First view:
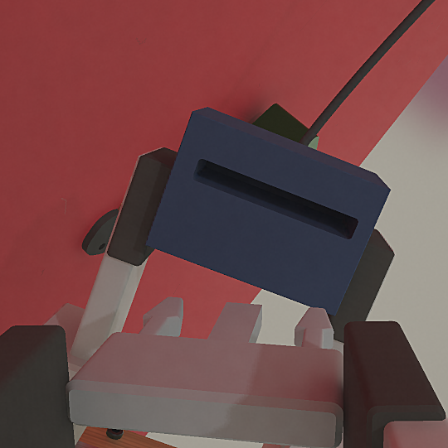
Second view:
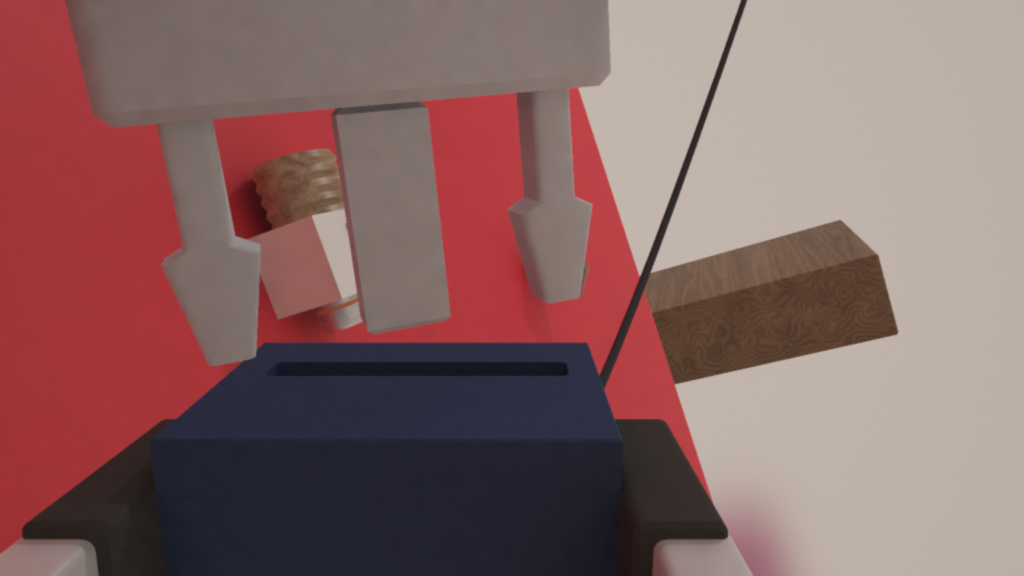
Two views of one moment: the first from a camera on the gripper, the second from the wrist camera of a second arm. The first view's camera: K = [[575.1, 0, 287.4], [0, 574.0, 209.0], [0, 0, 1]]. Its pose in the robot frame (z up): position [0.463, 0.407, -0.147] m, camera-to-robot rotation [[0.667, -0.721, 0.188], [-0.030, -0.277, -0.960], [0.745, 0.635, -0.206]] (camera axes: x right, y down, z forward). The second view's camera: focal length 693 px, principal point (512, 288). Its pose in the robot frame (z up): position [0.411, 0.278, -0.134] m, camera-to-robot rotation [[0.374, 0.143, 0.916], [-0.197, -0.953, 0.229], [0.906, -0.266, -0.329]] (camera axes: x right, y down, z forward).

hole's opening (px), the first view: (276, 199)
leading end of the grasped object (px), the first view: (244, 312)
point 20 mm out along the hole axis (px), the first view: (273, 221)
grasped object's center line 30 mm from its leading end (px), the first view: (209, 394)
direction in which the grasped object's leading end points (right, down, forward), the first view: [0.10, -0.24, 0.97]
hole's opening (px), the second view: (419, 368)
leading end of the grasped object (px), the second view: (405, 322)
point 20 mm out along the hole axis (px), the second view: (414, 205)
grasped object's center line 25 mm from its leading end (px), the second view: (366, 21)
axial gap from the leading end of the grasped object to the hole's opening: 12.0 mm
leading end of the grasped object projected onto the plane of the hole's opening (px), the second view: (410, 447)
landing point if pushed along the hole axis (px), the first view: (249, 291)
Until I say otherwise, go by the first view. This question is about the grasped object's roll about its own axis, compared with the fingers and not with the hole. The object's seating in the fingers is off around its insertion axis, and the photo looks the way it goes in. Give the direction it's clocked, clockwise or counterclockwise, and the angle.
clockwise, 3°
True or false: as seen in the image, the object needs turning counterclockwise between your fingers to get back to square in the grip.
True
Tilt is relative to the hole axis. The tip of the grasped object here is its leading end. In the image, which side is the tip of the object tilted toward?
Right
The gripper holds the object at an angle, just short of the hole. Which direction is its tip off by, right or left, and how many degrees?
Right, 5 degrees
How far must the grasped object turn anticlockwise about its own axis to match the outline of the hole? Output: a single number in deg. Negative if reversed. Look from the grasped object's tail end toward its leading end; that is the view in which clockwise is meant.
-19
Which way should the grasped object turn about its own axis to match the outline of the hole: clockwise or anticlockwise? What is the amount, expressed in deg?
clockwise, 19 degrees
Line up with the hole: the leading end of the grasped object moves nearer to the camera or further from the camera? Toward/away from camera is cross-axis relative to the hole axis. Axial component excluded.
nearer
